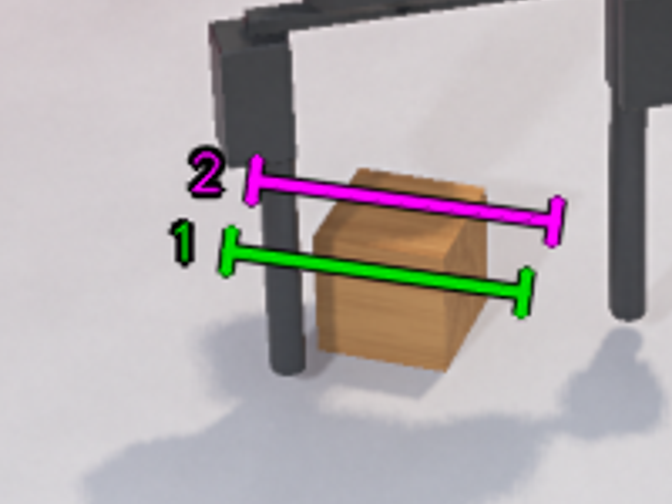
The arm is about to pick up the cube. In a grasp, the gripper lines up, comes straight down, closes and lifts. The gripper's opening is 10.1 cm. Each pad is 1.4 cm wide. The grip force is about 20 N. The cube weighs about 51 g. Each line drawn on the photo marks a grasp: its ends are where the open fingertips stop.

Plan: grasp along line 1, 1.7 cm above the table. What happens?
It's held firmly, and lifts cleanly.
